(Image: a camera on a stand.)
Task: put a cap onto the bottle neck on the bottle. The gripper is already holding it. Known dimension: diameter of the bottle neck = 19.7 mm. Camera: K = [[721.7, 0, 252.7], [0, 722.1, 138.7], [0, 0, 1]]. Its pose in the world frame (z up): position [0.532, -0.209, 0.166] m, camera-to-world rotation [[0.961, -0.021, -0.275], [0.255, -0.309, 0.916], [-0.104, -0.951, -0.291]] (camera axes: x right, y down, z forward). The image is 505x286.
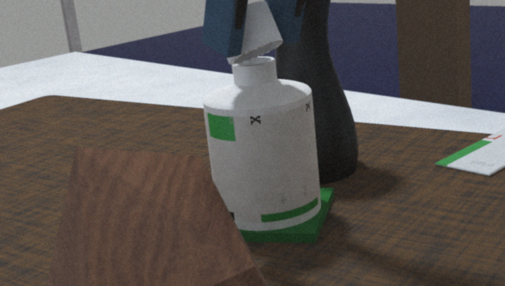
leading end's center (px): [256, 53]
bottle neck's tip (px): [253, 60]
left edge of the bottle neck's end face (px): [231, 63]
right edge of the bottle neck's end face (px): [275, 58]
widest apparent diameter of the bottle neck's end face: 43 px
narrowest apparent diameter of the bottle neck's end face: 8 px
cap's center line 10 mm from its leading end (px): [247, 31]
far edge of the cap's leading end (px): [259, 56]
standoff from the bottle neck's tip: 6.0 mm
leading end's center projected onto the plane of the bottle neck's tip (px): [257, 66]
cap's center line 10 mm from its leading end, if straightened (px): [253, 29]
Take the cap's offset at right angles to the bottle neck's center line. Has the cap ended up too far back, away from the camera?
No
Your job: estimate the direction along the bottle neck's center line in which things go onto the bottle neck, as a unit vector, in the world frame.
[0.00, 0.00, -1.00]
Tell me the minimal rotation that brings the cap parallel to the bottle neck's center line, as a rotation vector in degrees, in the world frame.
[13, 21, 0]
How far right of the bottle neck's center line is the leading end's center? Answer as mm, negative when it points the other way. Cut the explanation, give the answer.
1.7
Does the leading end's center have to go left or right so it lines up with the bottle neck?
left
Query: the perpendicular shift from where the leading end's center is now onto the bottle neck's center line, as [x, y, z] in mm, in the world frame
[-5.6, 13.7, 0.0]
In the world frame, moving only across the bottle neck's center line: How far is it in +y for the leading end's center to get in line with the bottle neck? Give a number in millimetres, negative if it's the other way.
13.7
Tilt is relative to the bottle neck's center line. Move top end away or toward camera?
toward
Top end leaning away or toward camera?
away
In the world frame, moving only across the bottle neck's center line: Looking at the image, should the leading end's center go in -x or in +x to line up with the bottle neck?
-x
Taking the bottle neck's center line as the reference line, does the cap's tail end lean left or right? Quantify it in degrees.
left, 17°
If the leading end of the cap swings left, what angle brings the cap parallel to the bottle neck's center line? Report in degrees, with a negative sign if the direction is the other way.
17
